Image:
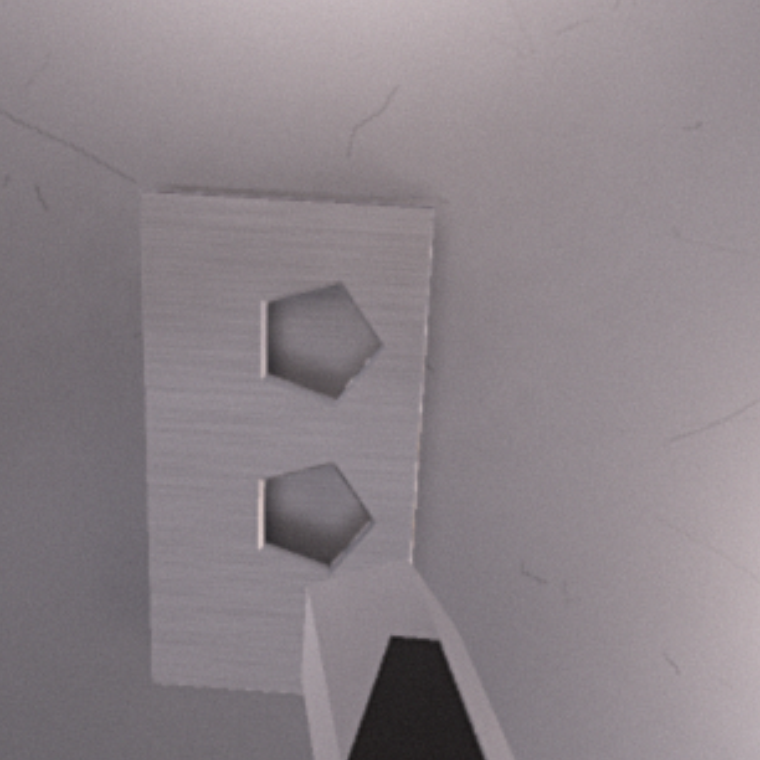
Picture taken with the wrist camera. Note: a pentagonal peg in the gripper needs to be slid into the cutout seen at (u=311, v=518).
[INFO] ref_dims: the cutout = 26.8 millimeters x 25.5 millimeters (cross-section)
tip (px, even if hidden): (373, 628)
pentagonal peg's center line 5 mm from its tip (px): (377, 644)
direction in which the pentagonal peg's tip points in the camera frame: [-0.15, -0.33, 0.93]
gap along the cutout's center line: 78.2 mm

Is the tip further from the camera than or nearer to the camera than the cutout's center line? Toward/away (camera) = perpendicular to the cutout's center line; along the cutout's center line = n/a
nearer

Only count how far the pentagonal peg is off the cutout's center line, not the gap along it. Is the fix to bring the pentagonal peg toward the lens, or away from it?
Away from the lens, 19.1 mm.

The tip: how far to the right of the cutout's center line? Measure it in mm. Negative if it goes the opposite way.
15.8

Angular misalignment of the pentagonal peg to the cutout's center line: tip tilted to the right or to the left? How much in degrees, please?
12° left
